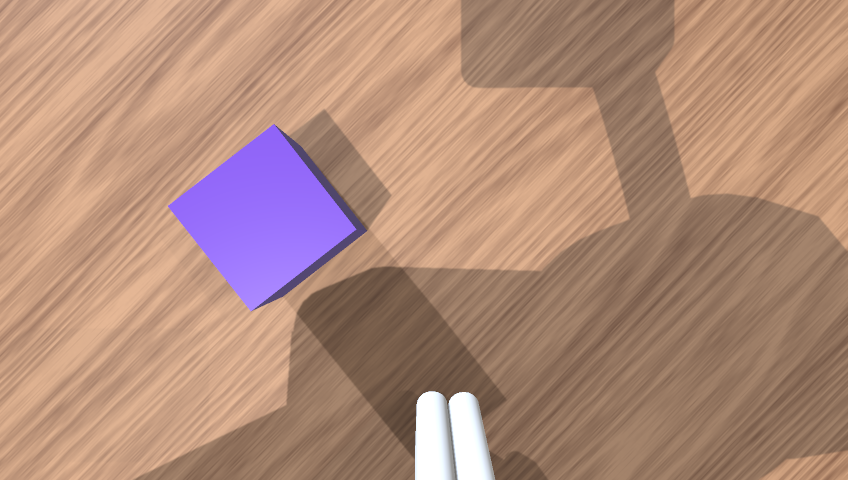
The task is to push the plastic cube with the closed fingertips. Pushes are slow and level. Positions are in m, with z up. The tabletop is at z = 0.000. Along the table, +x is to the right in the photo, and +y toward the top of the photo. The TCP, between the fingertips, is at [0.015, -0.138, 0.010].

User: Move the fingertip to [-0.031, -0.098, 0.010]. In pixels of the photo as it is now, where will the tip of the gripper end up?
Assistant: [259, 264]

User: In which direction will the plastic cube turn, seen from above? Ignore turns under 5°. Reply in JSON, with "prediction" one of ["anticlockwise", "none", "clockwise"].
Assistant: {"prediction": "clockwise"}
